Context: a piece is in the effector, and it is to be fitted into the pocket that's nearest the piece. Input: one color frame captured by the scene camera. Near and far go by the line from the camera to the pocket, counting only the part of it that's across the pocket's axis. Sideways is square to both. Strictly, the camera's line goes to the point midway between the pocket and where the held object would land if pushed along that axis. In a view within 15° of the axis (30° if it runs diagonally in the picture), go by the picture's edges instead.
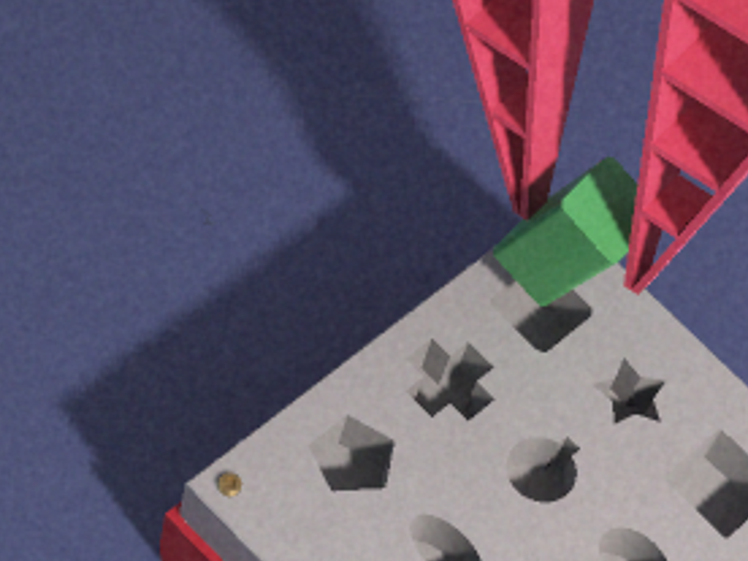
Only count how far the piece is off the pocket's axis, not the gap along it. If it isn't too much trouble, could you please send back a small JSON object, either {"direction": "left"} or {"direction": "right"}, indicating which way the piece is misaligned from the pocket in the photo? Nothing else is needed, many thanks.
{"direction": "left"}
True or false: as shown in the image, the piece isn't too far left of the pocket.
False
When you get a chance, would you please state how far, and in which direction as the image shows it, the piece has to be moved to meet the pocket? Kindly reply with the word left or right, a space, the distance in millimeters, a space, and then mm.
right 4.0 mm
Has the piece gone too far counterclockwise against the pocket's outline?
Yes
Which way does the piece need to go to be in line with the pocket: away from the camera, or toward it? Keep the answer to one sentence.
It needs to go toward the camera.
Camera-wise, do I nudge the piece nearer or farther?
nearer
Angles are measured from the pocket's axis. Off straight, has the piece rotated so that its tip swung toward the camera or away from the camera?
Away from the camera
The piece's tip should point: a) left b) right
b
